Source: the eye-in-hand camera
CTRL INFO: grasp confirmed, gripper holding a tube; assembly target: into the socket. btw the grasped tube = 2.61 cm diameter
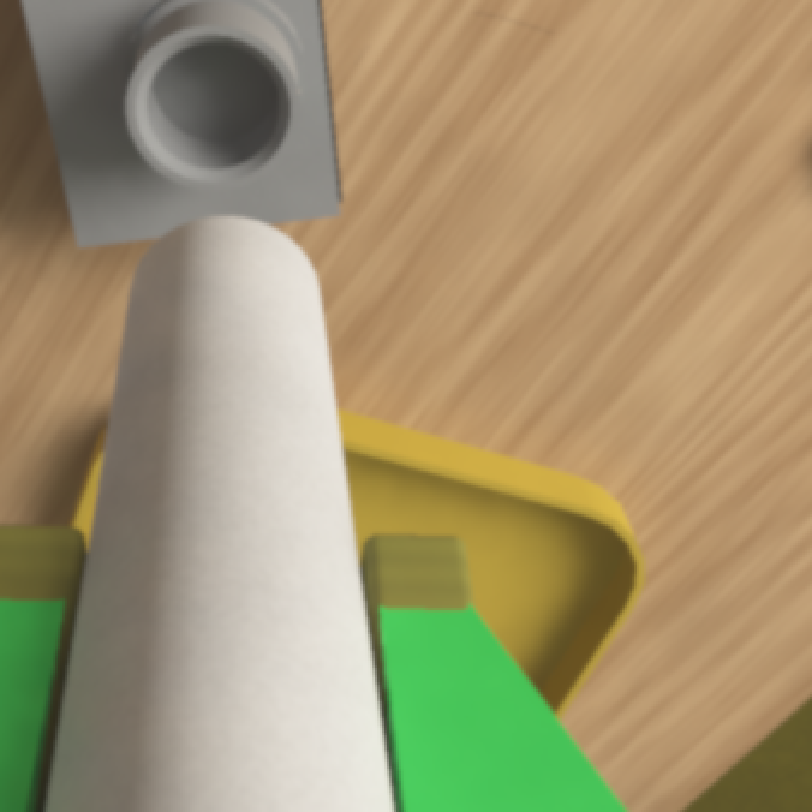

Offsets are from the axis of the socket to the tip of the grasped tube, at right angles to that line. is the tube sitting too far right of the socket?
yes

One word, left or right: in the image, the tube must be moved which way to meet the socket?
left

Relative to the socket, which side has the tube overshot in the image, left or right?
Right
